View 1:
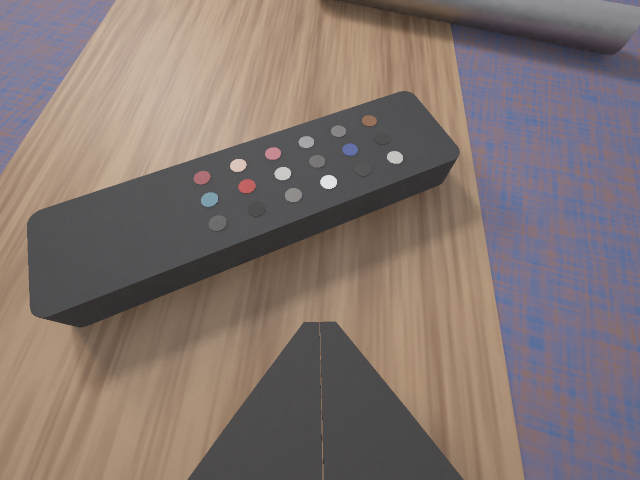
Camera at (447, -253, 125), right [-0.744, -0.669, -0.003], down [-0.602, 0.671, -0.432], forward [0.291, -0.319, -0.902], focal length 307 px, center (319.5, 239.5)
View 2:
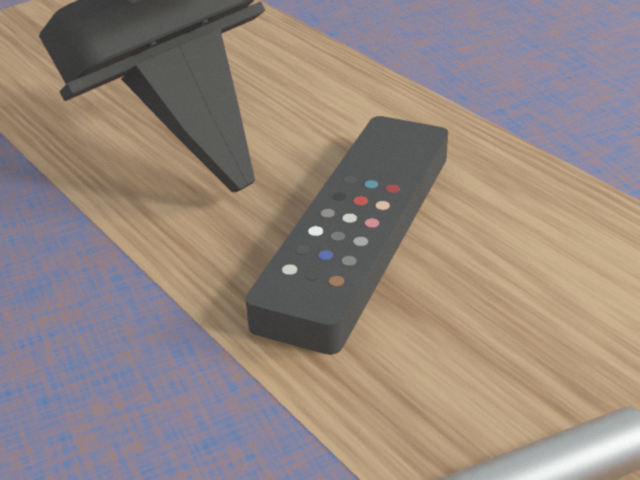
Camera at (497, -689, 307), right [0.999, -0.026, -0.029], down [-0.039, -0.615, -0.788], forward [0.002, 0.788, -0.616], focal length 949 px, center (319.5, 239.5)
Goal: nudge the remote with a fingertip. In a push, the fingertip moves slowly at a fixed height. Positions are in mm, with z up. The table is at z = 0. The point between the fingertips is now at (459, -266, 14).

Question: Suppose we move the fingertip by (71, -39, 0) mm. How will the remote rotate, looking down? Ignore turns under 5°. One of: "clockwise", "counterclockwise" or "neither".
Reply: counterclockwise
